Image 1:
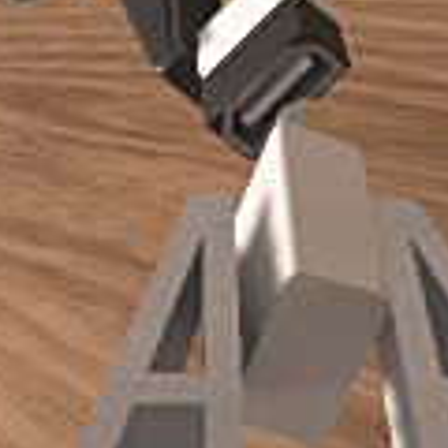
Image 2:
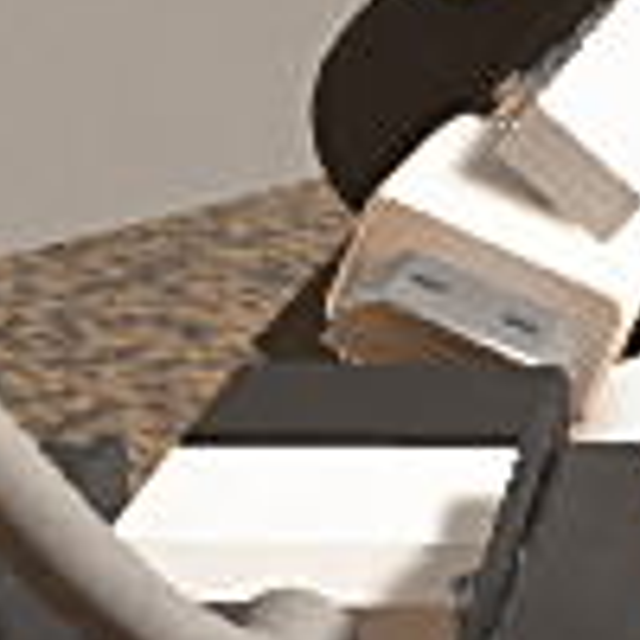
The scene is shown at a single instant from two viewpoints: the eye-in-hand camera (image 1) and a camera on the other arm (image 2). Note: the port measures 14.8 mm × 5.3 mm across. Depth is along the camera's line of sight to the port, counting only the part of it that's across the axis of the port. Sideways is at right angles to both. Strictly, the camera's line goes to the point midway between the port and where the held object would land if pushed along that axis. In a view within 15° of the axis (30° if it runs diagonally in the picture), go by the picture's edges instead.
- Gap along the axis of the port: 11.1 mm
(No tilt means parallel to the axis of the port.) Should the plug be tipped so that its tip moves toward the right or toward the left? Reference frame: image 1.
Its tip should move toward the left.
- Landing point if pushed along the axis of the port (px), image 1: [276, 95]
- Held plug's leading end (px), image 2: [443, 360]
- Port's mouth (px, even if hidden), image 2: [404, 435]
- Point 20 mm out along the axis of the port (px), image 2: [468, 311]
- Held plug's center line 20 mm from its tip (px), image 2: [514, 259]
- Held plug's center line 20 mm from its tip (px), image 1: [298, 276]
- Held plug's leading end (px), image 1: [285, 148]
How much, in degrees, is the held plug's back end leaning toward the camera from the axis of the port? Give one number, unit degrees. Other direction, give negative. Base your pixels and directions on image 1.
-2
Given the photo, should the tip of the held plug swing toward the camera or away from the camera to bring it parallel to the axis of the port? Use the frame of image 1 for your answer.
Away
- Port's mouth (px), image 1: [276, 95]
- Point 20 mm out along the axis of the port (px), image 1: [294, 197]
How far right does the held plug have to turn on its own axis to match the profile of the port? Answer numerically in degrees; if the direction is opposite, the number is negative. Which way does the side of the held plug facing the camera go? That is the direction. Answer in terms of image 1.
+23
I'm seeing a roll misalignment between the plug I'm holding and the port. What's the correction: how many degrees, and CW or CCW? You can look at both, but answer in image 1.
23° CW
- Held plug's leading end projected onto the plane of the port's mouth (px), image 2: [405, 434]
